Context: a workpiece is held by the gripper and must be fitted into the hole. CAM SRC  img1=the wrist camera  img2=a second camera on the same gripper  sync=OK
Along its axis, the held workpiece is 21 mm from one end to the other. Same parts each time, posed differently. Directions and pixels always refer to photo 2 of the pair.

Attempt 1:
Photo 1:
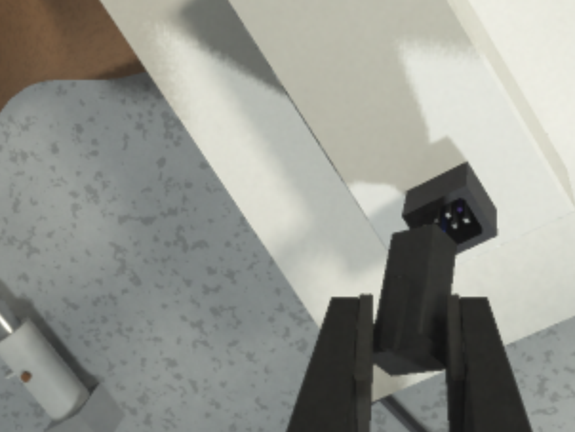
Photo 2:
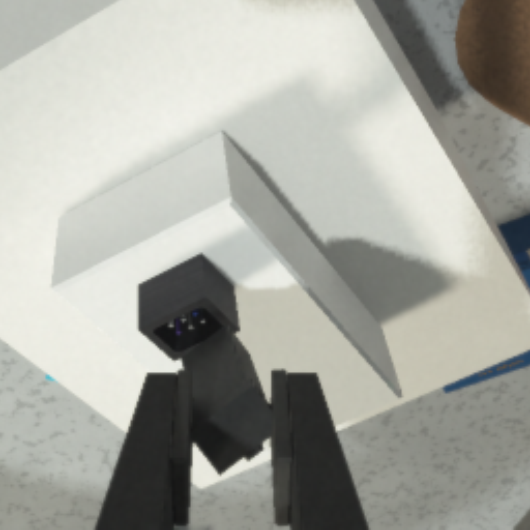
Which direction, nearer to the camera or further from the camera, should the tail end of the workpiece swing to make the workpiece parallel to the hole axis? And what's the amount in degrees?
28 deg further

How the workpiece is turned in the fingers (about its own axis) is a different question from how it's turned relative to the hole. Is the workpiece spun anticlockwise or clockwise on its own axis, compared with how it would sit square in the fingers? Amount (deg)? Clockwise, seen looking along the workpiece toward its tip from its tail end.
35 deg anticlockwise

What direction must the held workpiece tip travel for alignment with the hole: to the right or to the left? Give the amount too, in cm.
0.4 cm left

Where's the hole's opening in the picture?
[189, 330]

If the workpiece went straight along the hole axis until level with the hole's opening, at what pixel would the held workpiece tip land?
[213, 330]

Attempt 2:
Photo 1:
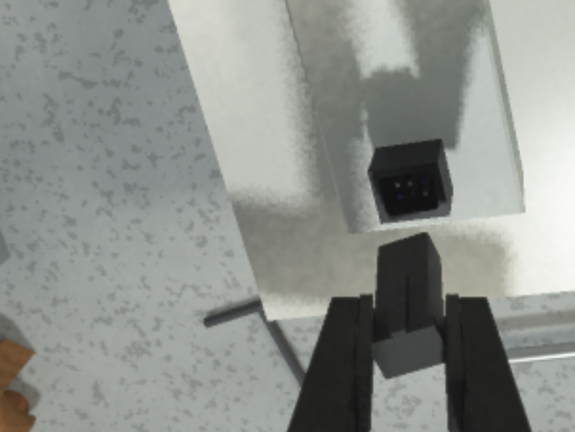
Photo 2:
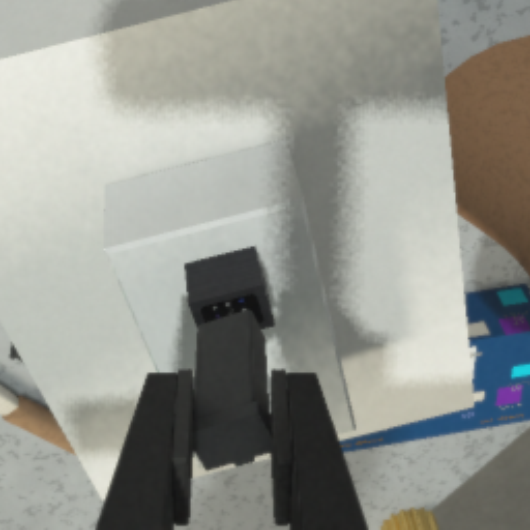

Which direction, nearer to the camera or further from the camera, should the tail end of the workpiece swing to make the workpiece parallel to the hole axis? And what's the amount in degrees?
8 deg further

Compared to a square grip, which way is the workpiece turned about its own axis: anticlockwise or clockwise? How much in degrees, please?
22 deg anticlockwise

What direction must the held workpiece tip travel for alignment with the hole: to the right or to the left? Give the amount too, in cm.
0.1 cm right

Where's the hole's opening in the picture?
[232, 315]

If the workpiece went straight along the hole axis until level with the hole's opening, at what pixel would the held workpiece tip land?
[225, 290]
